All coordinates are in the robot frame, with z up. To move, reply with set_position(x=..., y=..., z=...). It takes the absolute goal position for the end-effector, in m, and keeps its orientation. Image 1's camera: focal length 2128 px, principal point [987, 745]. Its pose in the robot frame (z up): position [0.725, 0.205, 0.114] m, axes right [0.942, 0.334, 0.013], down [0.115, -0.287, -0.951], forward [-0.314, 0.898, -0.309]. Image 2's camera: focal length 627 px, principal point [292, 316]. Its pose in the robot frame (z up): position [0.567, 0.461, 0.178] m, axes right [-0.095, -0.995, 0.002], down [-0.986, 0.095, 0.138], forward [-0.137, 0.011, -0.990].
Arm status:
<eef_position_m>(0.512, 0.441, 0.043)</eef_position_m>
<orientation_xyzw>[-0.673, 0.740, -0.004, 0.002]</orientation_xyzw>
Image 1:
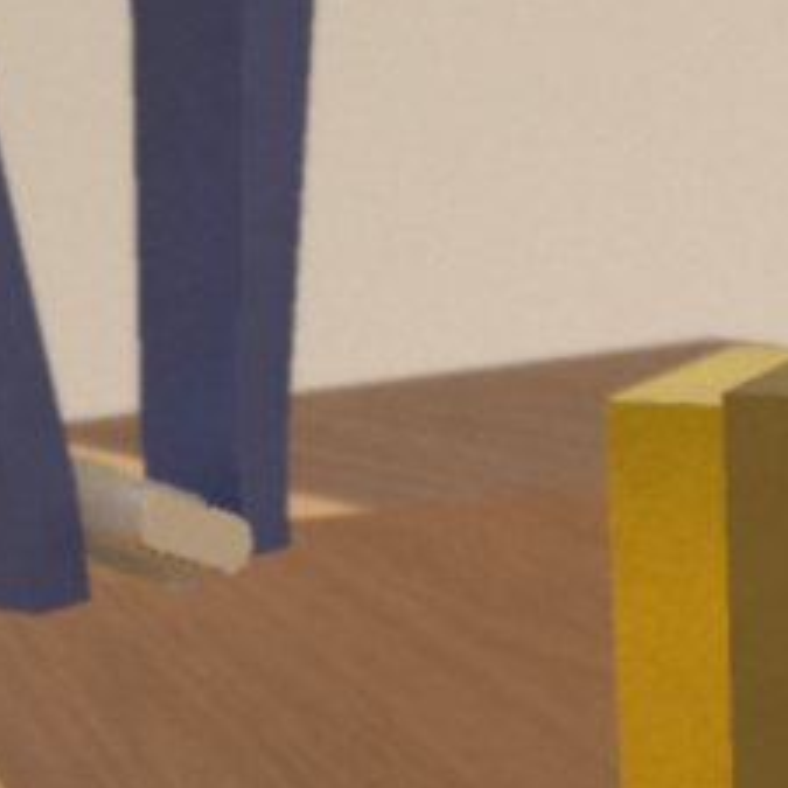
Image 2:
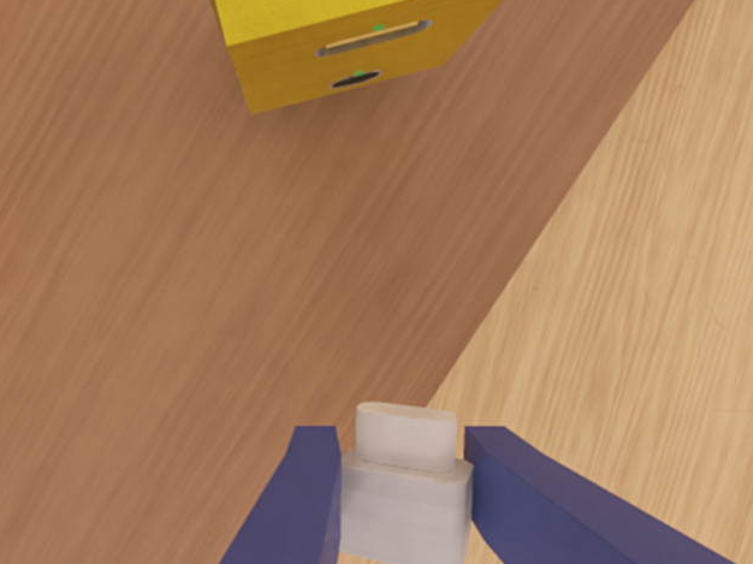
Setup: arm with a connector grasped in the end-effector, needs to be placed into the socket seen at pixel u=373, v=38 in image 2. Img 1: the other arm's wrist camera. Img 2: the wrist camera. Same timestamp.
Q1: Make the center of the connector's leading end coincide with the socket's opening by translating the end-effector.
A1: set_position(x=0.584, y=0.443, z=0.051)
